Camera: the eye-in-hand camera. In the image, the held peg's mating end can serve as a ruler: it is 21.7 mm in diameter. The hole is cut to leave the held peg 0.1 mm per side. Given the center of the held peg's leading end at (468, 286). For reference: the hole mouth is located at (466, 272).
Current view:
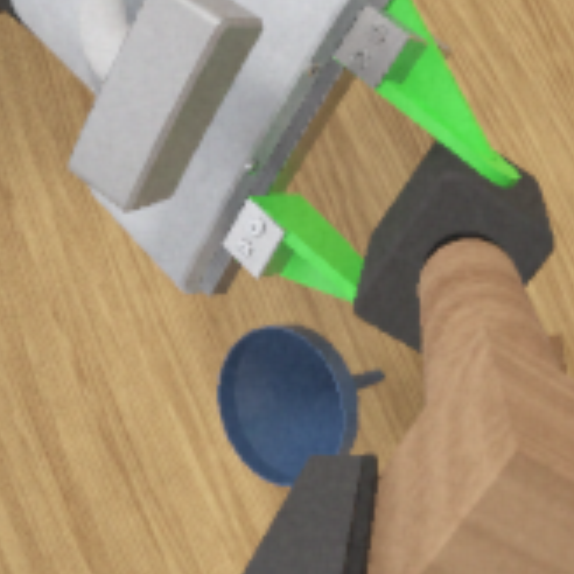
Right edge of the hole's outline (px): (510, 272)
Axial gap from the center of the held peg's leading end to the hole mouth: 26.7 mm
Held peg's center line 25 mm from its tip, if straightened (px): (470, 341)
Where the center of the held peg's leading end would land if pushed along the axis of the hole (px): (467, 240)
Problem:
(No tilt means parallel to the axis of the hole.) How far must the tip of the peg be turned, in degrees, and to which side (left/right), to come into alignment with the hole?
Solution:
3.8 degrees, right
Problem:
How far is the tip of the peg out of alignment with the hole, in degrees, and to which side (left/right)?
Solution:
3.8 degrees, left
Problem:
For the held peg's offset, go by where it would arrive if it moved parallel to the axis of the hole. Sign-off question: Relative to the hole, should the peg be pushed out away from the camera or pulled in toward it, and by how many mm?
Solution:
Out away from the camera, 8.6 mm
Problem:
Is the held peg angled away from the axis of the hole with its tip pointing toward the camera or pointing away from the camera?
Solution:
Away
